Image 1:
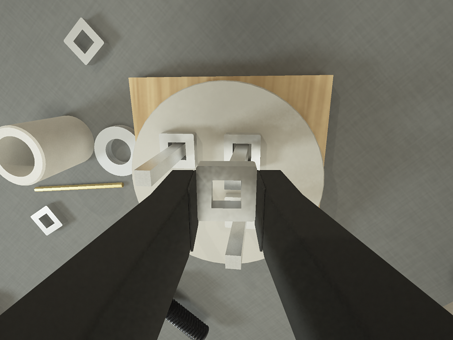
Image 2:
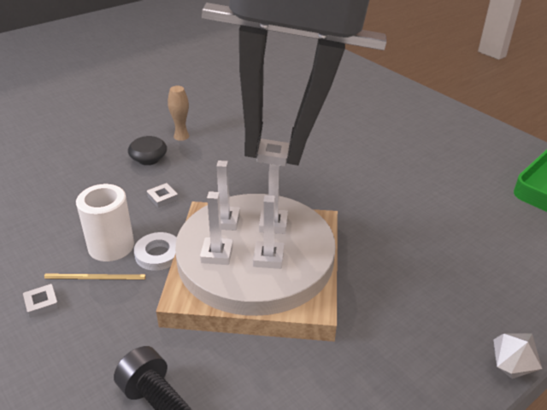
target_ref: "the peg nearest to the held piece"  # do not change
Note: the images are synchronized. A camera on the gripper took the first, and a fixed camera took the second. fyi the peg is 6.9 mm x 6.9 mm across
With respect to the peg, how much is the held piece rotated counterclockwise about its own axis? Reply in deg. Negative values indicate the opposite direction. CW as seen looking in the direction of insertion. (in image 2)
-1

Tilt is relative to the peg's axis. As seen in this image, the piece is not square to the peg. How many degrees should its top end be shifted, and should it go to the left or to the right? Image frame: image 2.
6 degrees, to the left

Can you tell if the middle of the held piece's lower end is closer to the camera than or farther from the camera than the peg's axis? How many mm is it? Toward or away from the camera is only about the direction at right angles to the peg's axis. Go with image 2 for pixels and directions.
farther, 0.8 mm

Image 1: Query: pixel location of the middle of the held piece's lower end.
(226, 187)

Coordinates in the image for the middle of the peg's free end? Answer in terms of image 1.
(232, 181)

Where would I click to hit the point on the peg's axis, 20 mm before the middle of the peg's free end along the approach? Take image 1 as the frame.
(226, 202)

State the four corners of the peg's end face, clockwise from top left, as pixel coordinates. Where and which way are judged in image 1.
(224, 173), (241, 173), (241, 190), (224, 189)

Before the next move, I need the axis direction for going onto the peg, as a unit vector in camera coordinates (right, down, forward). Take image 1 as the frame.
[0.13, -0.30, 0.94]

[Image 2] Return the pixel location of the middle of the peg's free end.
(274, 166)

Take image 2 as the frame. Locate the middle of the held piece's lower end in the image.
(272, 156)

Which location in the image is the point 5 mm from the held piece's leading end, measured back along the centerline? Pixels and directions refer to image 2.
(273, 150)

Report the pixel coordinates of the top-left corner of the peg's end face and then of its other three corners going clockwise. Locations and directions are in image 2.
(269, 163), (279, 164), (278, 169), (269, 169)

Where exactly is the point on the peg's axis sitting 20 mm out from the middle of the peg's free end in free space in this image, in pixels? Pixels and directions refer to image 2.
(274, 142)

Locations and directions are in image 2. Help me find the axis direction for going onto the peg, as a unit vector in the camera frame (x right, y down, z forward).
[-0.01, 0.79, 0.61]

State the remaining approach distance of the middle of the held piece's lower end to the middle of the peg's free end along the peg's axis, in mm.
8.2 mm

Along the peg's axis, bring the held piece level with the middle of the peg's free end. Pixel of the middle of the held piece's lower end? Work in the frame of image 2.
(272, 166)

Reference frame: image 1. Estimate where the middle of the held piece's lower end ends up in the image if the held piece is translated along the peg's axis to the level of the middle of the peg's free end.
(229, 180)

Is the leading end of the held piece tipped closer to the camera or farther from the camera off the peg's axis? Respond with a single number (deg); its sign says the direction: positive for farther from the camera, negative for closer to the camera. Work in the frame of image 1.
2
